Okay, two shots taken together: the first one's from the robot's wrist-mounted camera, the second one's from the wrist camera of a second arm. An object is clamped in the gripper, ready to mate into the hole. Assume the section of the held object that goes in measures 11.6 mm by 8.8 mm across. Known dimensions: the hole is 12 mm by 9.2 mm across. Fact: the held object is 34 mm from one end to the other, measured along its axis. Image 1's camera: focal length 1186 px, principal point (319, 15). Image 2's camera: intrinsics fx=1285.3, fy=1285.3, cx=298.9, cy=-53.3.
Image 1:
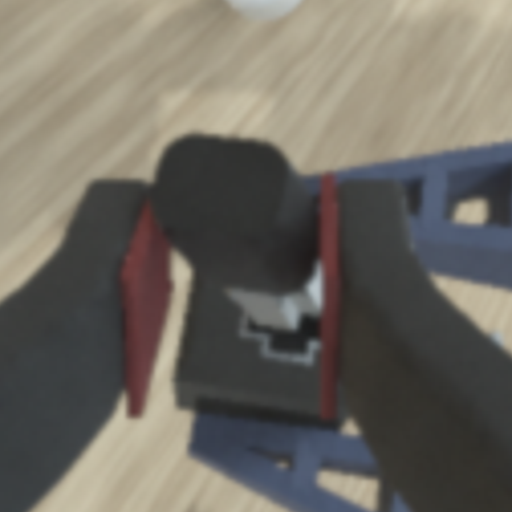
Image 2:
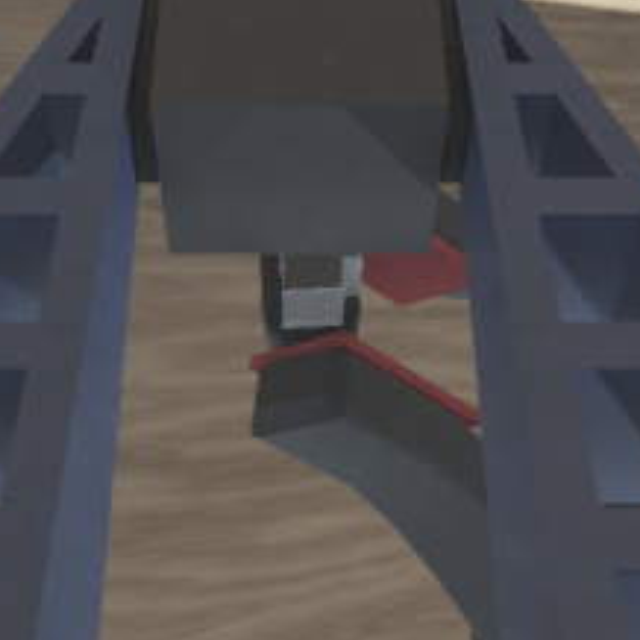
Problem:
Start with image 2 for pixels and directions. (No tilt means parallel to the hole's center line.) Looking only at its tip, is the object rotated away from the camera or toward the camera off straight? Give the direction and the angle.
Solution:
Toward the camera, 15°
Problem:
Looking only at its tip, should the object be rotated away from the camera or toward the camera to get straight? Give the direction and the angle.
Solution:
Away from the camera, 15°
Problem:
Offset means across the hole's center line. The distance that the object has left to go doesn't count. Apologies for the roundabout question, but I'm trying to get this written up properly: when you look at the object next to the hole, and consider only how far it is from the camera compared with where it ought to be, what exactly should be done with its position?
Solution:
Move it closer to the camera
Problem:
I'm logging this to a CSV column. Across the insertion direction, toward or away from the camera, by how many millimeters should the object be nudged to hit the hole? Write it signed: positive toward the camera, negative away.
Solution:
2
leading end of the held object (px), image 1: (285, 284)
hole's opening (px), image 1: (293, 312)
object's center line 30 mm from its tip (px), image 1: (228, 198)
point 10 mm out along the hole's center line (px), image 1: (297, 293)
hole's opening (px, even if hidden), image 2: (309, 175)
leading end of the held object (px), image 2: (310, 236)
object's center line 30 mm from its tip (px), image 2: (308, 311)
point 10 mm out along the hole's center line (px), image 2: (309, 231)
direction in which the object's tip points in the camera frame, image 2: [0.00, -0.51, -0.86]
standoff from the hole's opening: 14 mm
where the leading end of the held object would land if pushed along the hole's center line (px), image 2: (311, 160)
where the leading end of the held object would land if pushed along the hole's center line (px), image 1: (280, 311)
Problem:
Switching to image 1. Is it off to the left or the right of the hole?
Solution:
left
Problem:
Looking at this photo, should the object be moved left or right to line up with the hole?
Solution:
It should be moved right.
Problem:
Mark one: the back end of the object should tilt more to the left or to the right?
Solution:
right
